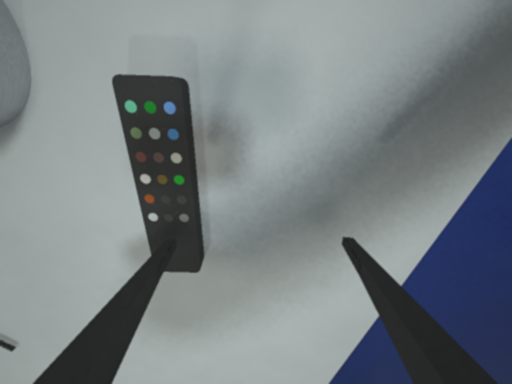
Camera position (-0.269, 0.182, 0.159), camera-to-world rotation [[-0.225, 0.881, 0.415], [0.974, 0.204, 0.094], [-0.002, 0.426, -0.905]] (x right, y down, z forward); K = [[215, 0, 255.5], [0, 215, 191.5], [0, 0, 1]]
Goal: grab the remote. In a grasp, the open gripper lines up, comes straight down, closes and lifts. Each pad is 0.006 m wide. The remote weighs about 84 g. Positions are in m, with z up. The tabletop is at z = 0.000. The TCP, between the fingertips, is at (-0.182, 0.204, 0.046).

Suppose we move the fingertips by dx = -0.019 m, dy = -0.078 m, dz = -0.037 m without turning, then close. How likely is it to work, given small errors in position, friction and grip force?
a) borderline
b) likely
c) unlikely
b

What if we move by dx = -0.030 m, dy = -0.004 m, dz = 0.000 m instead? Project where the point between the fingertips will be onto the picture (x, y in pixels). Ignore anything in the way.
(263, 200)

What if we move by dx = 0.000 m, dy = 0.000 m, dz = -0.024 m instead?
(258, 221)

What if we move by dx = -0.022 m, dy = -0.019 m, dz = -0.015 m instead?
(238, 195)

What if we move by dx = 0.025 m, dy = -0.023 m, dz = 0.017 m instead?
(213, 283)

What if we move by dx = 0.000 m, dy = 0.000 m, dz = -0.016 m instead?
(258, 227)

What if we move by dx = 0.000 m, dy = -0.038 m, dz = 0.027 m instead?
(188, 260)
